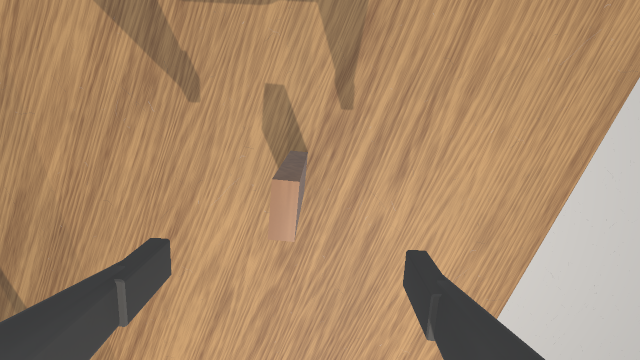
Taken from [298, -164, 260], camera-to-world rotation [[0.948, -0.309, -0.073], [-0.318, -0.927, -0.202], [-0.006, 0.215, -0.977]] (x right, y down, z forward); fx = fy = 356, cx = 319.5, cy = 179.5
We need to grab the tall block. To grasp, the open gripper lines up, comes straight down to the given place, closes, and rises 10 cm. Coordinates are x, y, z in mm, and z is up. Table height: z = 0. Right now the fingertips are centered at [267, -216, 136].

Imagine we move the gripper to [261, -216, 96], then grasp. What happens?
It's held firmly, and lifts cleanly.

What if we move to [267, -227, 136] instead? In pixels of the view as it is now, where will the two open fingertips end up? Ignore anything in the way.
[182, 282] and [411, 292]

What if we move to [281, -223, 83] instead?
[242, 218] and [410, 226]
